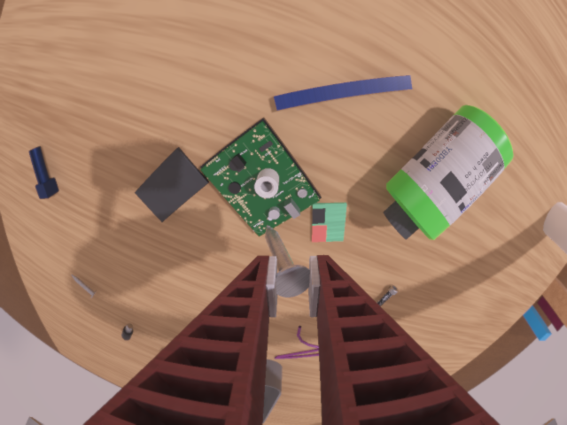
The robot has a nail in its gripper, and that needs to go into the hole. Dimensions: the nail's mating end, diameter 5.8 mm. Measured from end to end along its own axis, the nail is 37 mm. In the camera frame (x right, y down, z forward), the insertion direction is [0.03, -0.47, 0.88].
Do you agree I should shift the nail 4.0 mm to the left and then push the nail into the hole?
Not yet. Swing the nail's back end 16.4° to the left and 5.8° away from the viewer, pivoting on its tip. Then make that move, and guide it straight in.
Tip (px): [267, 226]
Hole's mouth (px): [266, 187]
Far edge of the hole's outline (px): [265, 192]
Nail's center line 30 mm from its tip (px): [286, 268]
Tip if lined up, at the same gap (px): [258, 224]
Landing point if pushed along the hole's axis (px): [273, 188]
